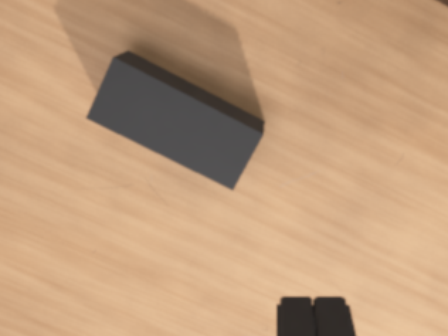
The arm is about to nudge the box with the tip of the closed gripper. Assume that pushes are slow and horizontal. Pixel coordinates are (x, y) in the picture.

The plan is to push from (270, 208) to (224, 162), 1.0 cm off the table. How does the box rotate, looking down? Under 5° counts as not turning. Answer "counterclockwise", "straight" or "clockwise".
straight
